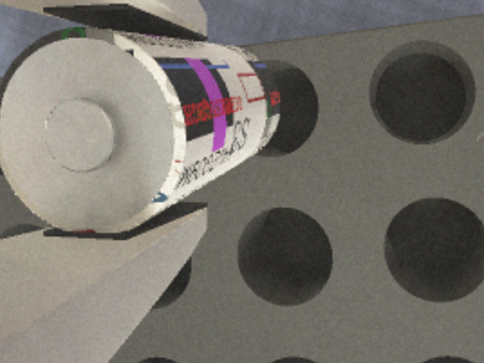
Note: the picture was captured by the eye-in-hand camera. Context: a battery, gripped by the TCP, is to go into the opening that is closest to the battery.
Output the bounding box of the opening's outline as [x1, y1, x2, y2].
[223, 59, 318, 157]
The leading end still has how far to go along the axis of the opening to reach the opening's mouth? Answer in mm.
33 mm
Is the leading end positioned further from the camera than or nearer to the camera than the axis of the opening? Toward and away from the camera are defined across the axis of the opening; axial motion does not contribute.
further
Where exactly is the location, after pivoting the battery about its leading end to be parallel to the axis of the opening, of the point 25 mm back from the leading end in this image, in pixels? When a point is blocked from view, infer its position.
(168, 99)
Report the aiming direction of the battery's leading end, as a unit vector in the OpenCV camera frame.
[0.16, -0.11, 0.98]
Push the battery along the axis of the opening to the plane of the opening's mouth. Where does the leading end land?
(266, 108)
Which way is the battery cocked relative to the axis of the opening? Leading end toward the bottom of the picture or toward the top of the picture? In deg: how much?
6° up
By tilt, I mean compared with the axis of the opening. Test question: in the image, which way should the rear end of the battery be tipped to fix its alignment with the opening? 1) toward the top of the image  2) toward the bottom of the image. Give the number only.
1
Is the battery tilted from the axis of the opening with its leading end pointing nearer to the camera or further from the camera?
further
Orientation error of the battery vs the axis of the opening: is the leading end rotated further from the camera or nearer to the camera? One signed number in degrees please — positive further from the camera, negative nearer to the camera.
2
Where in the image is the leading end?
(223, 104)
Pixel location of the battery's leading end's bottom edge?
(220, 161)
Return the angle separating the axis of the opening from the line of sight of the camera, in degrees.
16
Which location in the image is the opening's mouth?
(270, 108)
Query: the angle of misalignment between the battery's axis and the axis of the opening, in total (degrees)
6
